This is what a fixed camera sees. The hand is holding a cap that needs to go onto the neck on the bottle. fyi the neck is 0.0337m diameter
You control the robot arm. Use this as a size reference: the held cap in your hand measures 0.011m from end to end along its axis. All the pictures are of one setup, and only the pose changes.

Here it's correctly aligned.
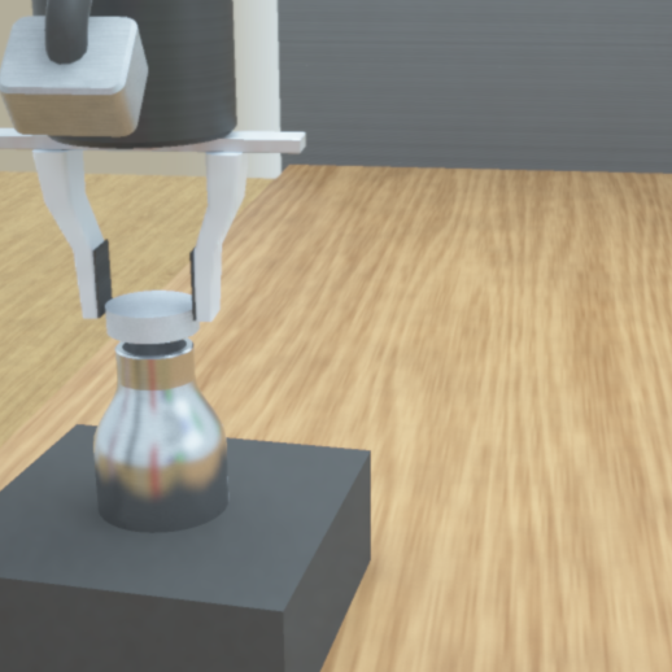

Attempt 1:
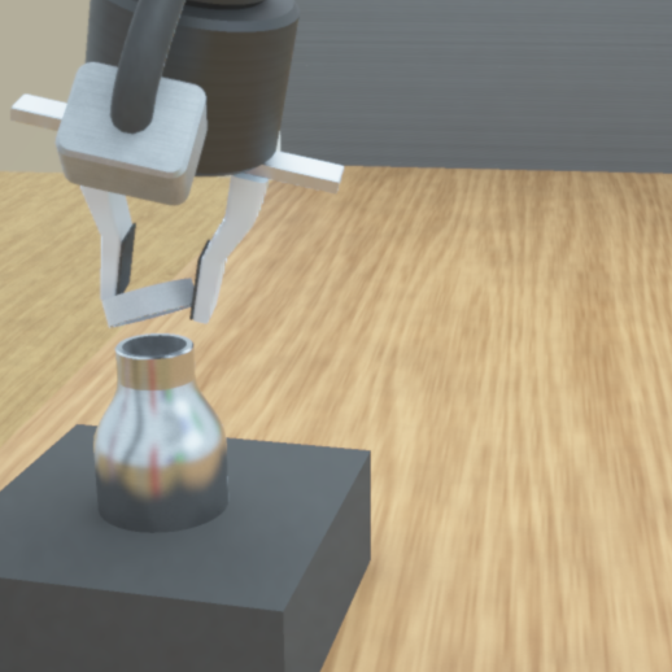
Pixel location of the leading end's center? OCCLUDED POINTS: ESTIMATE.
(154, 315)

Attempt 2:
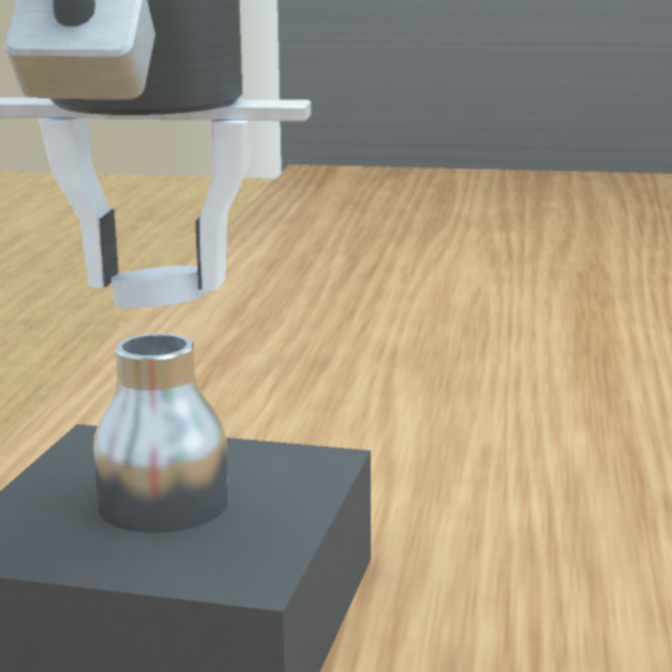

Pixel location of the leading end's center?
(160, 299)

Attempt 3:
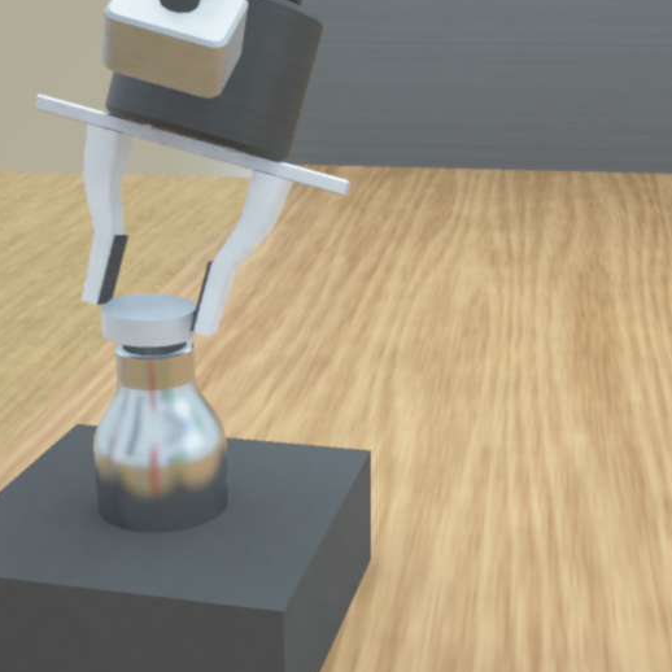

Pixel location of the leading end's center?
(149, 332)

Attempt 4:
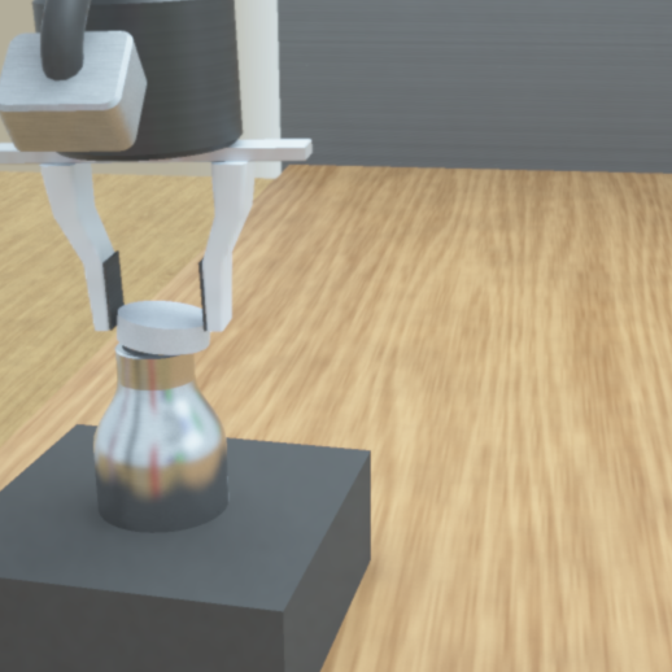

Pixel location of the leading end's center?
(163, 340)

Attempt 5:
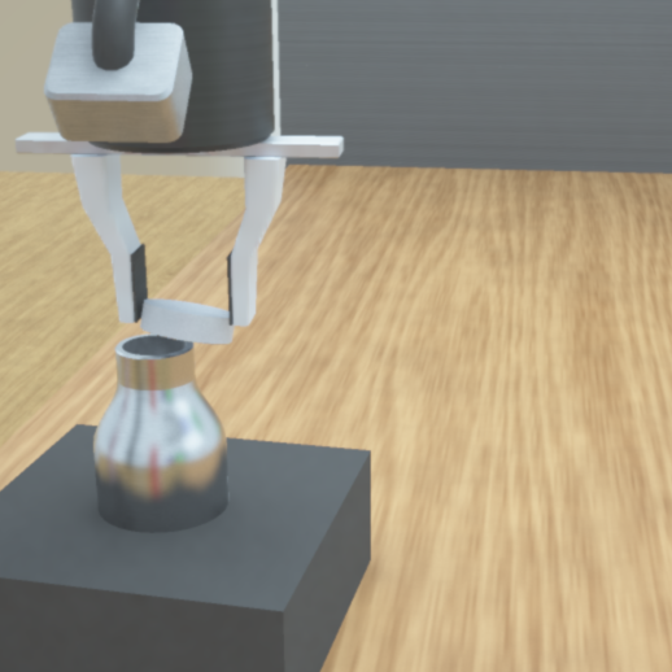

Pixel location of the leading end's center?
(186, 334)

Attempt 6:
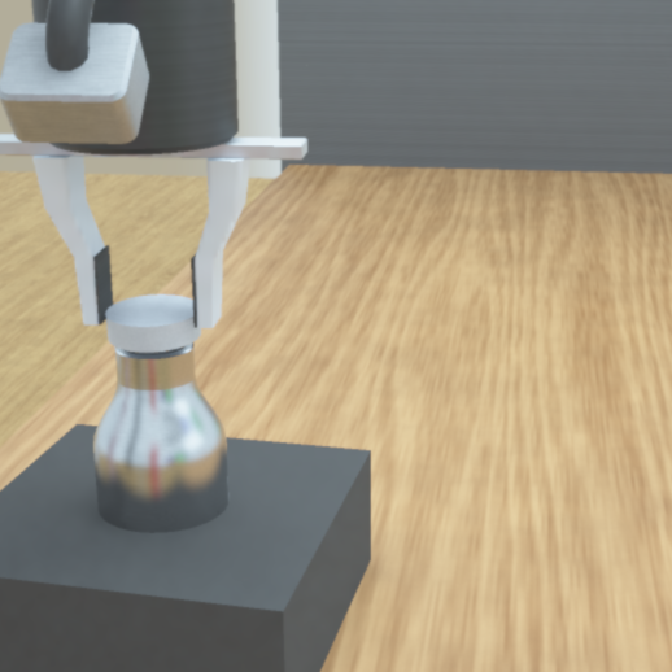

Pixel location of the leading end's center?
(155, 335)

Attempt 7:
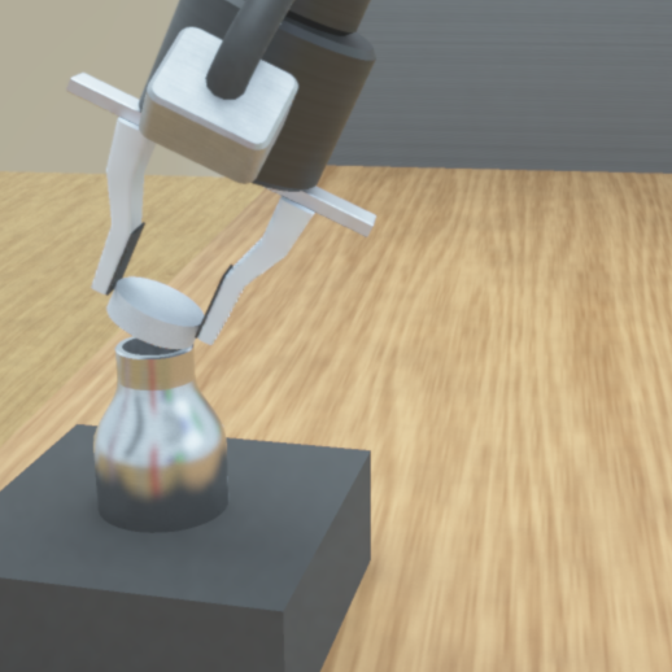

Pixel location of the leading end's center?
(150, 324)
